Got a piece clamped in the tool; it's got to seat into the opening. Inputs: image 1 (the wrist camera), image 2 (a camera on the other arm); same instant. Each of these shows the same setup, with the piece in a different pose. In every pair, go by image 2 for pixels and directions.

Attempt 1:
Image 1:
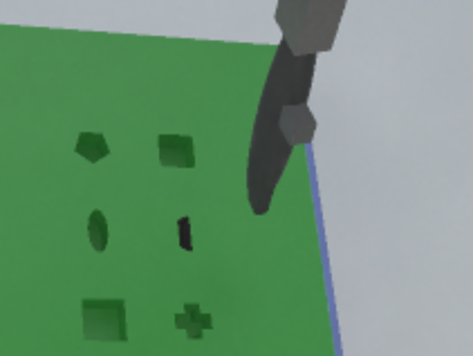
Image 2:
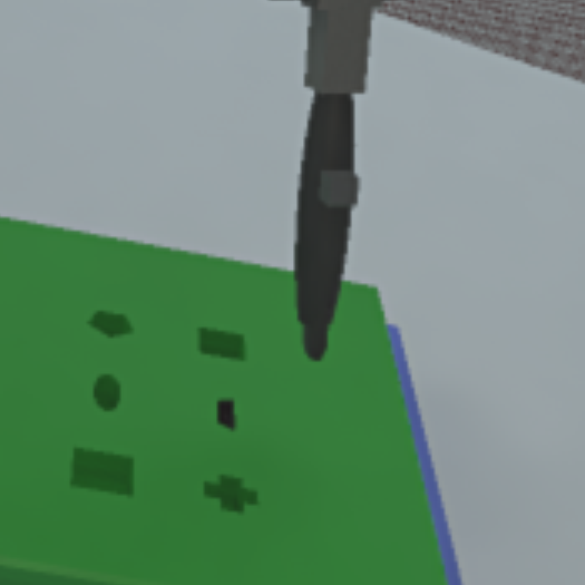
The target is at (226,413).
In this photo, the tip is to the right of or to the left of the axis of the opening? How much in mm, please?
Right, 8.6 mm
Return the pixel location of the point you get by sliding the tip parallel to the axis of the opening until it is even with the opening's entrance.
(286,425)
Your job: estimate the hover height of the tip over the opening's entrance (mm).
11.9 mm

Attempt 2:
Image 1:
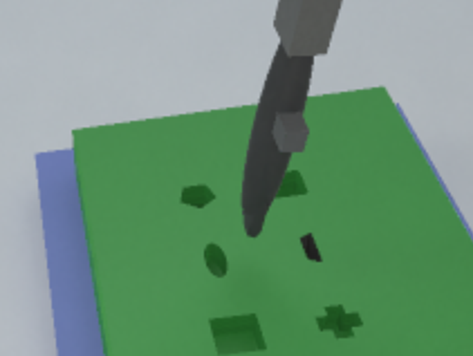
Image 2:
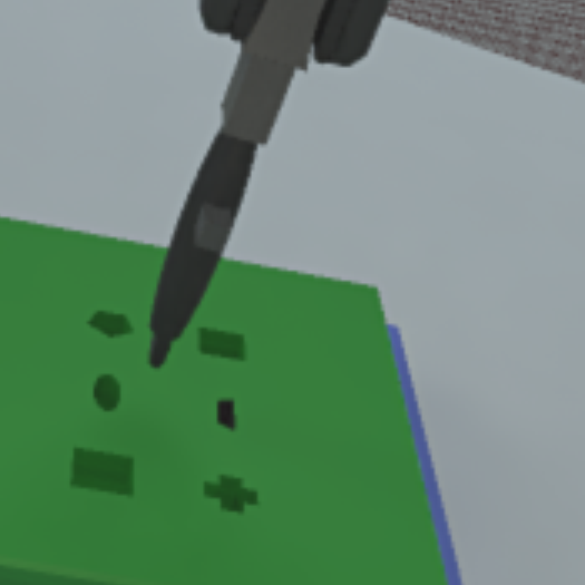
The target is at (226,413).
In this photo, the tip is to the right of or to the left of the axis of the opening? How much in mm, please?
Left, 11.8 mm
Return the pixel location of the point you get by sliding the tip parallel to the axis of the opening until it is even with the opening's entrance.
(142,399)
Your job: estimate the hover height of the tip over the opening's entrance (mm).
7.0 mm
